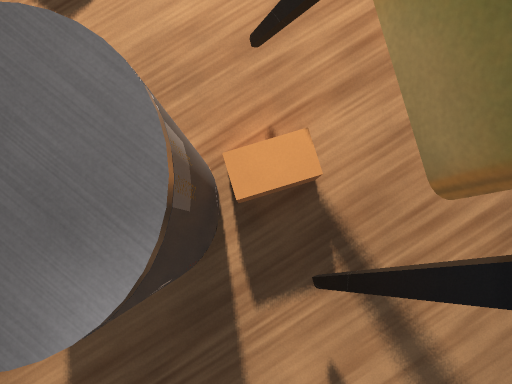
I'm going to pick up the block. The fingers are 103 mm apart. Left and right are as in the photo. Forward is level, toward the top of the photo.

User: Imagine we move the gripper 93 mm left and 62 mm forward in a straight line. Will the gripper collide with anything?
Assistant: Yes.
